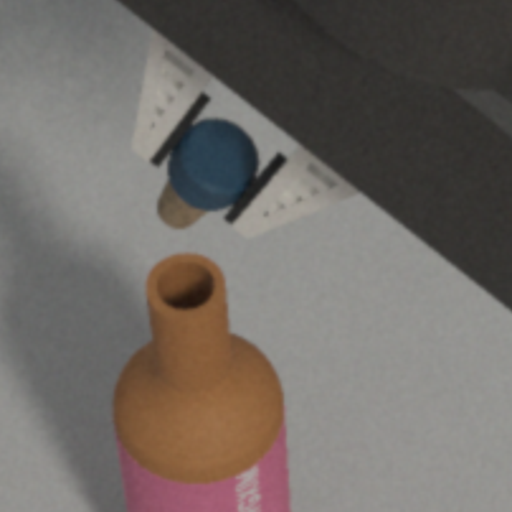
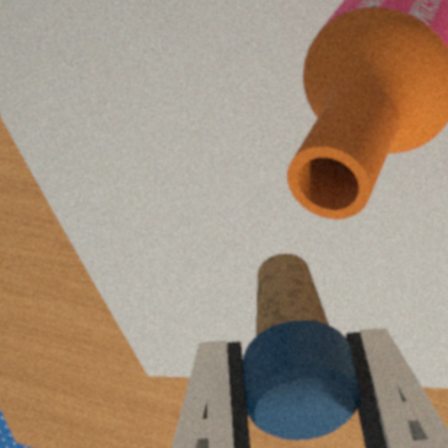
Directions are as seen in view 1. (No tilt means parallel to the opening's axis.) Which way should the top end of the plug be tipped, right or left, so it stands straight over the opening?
It should be tipped left.
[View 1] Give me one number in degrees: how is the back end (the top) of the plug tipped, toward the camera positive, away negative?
+15°
